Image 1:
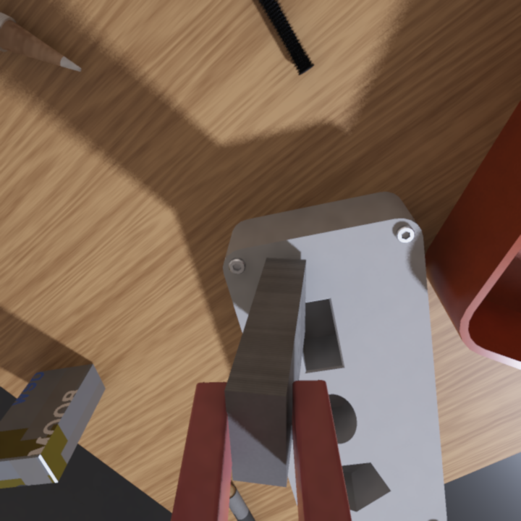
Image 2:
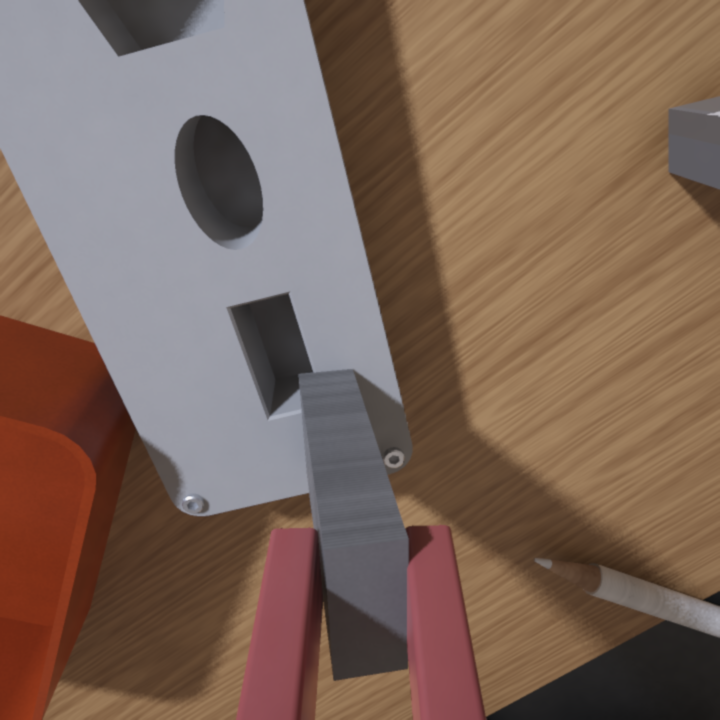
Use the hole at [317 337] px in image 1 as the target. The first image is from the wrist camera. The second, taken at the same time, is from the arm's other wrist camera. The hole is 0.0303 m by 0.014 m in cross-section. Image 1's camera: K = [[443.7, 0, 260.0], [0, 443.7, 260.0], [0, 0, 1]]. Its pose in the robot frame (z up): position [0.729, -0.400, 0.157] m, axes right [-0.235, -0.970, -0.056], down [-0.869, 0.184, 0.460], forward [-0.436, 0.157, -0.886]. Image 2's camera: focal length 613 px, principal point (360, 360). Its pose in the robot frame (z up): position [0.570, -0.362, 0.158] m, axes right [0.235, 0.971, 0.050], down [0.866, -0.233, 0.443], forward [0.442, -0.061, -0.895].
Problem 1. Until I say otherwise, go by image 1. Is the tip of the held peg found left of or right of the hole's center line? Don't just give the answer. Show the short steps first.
Tip at (286, 296), hole at (317, 337)
Gap along the axis ≈ 1.1 mm
Pushed straight in, it lands at (286, 294)
Its miss has a component of 28.6 px left
Scale that way ≈ 2.84 px/mm
Offset = 28.6 / 2.84 = 10.1 mm
Answer: Left

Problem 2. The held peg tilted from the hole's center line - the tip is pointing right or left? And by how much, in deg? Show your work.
Tip at (286, 296)
50 mm back along its center line: (264, 406)
If it were straight, that would be at (285, 405)
The difference has a component of 21.5 px left
At about 4.08 px/mm, that's 21.5 / 4.08 = 5.3 mm
Its tail end leans asin(5.3 / 50) = 6° that way, so its tip points right
Answer: Right, 6°

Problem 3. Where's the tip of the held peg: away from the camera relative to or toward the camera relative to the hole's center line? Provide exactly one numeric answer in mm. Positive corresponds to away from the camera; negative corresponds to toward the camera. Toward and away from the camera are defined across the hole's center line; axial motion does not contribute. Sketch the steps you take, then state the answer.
Image 1: tip at (286, 296), hole at (317, 337)
Image 2: tip at (328, 423), hole at (278, 359)
Let g be the gap along the axis, d the offset away from image 1's camera, and s the offset to the right in image 1
s ≈ -10.1 mm
In image 1 it looks -14.6 mm out along the axis: 0.61 g + 0.79 d + 0.04 s = -14.6
In image 2 it looks 14.1 mm out along the axis: 0.45 g - 0.86 d + 0.24 s = 14.1
Solving: g = 1.0 mm, d = -18.7 mm
Answer: -18.7

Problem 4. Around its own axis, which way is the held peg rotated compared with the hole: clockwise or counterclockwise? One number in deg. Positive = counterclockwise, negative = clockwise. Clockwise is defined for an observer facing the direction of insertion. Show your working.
Across its tip, its midline runs from (267, 295) to (305, 297)
Matched to the hole, that would run from (268, 298) to (305, 294)
So it's rolled about 12° clockwise
Answer: -12

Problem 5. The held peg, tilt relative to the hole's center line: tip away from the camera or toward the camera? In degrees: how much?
Toward, 1°

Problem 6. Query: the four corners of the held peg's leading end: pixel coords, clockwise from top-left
(266, 257), (306, 259), (304, 332), (268, 329)

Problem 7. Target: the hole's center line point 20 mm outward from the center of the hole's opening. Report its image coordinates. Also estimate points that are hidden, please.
(320, 375)

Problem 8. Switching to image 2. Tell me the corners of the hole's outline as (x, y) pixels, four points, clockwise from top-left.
(229, 309), (288, 294), (323, 405), (269, 418)

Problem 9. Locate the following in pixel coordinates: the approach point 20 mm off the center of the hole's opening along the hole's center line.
(272, 401)

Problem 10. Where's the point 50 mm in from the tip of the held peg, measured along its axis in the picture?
(359, 567)

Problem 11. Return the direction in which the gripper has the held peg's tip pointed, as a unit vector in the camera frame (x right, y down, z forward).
[-0.15, -0.42, 0.89]

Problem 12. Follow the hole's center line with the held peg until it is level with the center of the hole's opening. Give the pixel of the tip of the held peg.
(328, 421)

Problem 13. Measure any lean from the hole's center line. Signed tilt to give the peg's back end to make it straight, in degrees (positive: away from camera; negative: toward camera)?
+2°

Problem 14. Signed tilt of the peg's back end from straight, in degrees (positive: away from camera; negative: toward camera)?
-2°
